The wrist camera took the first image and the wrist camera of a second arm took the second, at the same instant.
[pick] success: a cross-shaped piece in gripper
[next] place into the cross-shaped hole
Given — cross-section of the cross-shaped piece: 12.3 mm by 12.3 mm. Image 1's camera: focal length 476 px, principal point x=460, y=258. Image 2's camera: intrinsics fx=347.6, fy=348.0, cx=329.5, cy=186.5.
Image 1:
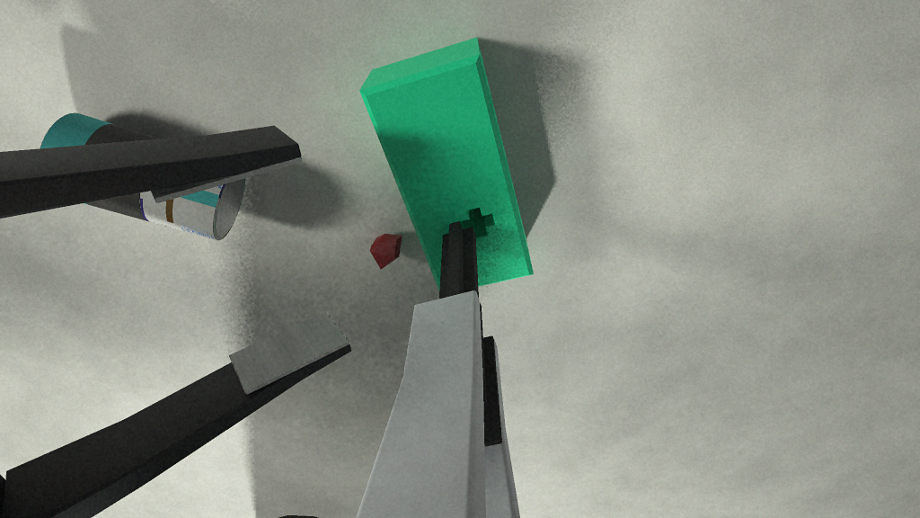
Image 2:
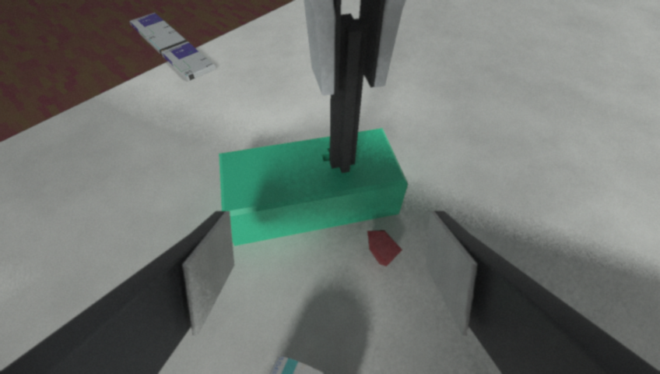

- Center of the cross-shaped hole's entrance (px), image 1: x=477, y=223
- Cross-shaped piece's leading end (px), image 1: x=459, y=235
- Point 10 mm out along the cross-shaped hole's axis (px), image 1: x=478, y=237
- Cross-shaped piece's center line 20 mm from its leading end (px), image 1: x=459, y=265
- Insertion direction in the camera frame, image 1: [0.00, -0.58, 0.82]
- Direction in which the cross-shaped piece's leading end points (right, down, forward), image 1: [0.00, -0.58, 0.82]
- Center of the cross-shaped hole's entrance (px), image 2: x=335, y=155
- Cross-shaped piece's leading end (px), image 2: x=342, y=163
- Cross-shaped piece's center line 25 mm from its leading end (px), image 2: x=344, y=127
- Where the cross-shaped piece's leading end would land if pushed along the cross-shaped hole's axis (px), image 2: x=342, y=166
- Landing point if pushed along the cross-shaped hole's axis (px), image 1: x=459, y=232

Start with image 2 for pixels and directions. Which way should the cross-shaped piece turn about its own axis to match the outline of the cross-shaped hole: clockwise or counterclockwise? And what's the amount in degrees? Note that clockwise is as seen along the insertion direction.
2° clockwise

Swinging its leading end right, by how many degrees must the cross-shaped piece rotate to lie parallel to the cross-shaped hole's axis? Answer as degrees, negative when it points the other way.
0

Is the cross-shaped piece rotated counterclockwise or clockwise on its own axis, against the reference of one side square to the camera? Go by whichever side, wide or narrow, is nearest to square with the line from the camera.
Counterclockwise

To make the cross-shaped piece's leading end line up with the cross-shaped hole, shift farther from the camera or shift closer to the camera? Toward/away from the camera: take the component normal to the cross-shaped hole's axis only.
Farther

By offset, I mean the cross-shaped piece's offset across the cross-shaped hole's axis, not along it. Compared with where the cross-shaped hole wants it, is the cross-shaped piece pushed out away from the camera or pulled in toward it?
Pulled in

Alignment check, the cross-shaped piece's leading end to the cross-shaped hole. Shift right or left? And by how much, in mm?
4 mm left

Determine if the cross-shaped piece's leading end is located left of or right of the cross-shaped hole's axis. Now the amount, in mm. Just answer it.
4 mm right
